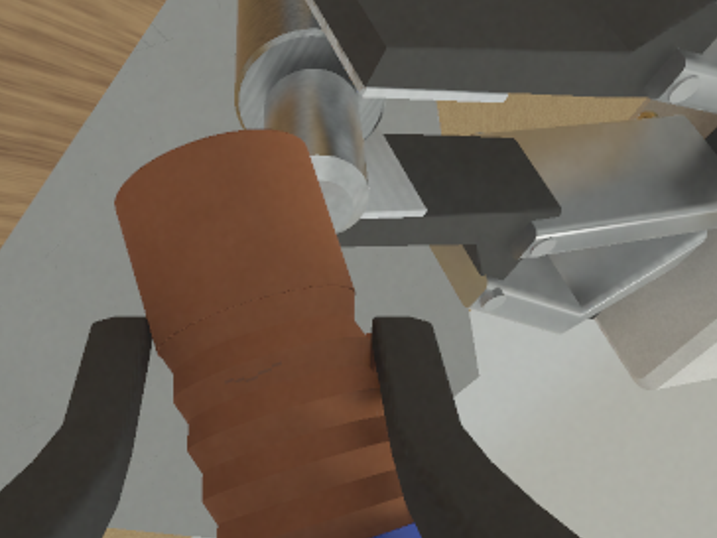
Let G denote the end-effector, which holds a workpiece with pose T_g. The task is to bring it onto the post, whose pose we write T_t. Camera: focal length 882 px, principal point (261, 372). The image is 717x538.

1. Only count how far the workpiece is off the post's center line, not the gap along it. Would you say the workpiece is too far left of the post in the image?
Yes

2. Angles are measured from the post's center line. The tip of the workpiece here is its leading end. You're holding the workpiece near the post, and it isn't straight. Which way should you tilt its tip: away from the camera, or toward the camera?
away

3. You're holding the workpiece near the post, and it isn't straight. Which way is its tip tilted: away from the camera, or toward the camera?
toward

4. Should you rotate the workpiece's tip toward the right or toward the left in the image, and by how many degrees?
Toward the right, 17°

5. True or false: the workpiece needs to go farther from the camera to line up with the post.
True

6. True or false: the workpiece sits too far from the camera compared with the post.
False

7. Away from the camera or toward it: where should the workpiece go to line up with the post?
Away from it
